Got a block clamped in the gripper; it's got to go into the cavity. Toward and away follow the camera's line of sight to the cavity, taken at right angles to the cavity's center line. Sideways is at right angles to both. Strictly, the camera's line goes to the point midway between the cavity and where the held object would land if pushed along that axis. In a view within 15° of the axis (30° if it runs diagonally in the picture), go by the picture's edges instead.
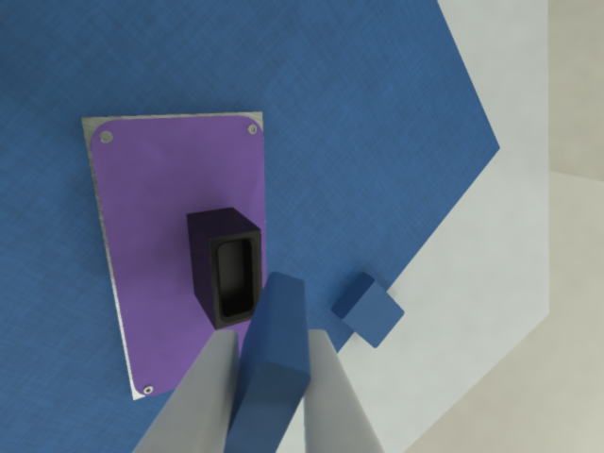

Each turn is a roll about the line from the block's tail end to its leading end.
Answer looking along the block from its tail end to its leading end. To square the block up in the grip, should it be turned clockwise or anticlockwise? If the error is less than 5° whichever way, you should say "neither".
anticlockwise
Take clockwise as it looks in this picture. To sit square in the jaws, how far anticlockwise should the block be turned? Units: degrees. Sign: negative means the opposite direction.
20.1
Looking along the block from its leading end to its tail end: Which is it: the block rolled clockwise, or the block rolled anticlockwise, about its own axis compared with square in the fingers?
anticlockwise
